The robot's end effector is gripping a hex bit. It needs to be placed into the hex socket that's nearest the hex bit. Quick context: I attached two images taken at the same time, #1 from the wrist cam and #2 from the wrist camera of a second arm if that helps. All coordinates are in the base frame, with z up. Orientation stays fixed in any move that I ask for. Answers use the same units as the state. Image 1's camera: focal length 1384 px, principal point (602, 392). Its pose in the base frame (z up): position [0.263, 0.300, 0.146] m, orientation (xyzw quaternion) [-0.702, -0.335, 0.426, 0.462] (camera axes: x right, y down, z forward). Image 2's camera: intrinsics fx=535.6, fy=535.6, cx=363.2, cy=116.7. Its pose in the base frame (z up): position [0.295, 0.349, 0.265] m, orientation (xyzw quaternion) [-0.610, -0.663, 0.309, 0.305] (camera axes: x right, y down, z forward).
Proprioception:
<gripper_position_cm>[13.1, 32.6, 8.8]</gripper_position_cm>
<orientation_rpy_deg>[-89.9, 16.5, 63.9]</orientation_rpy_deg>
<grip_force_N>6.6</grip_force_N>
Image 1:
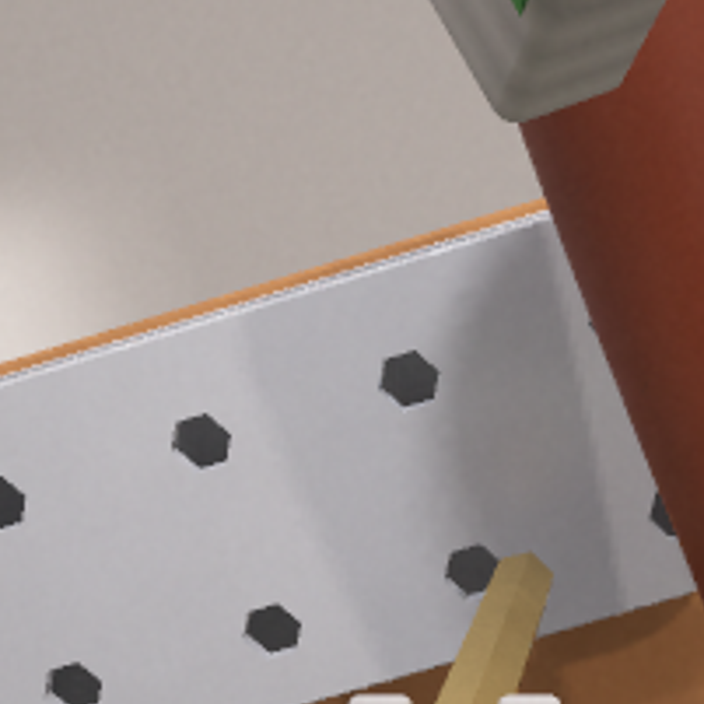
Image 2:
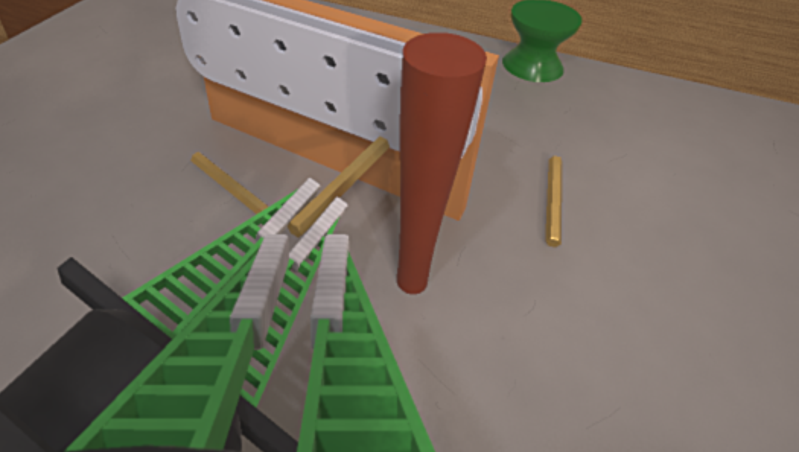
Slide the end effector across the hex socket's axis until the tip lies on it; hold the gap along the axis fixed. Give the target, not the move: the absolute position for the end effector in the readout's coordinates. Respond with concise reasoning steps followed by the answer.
Now at [13.1, 32.6, 8.8]
Move by [-0.3, -0.8, -0.1]
x: 13.1 - 0.3 = 12.8
y: 32.6 - 0.8 = 31.8
z: 8.8 - 0.1 = 8.7
So: [12.8, 31.8, 8.7]
